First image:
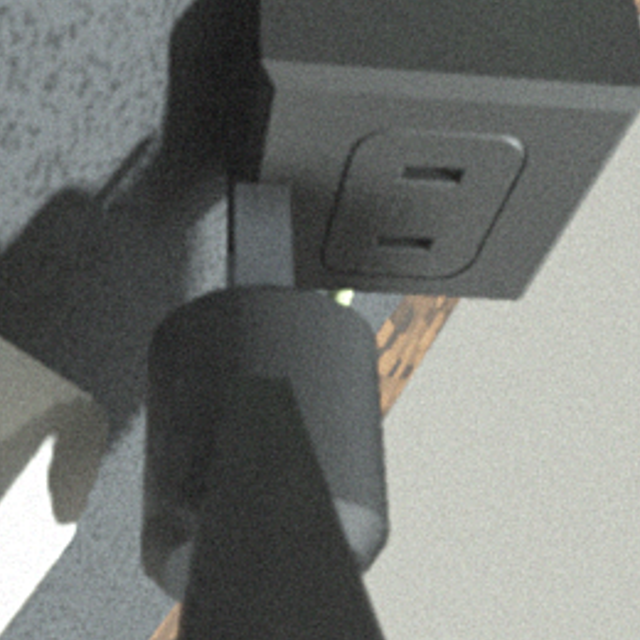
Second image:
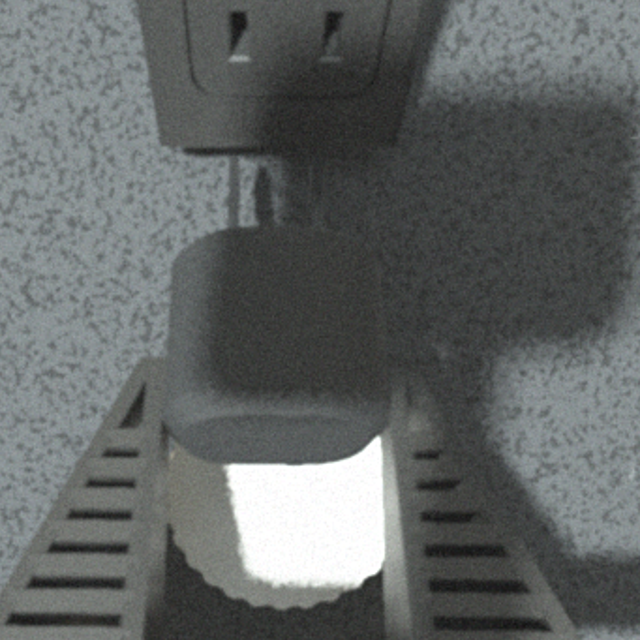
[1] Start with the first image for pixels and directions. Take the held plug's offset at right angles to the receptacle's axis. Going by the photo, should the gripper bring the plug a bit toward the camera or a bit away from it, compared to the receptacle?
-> A bit away from the camera, 6 mm.
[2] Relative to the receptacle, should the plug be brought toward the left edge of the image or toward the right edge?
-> It should be brought toward the right edge.
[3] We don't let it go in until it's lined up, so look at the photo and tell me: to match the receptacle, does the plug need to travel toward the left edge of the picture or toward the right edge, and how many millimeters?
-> Toward the right edge, 20 mm
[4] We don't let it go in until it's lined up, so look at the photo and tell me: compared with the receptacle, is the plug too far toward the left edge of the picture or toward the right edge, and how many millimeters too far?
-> Toward the left edge, 20 mm
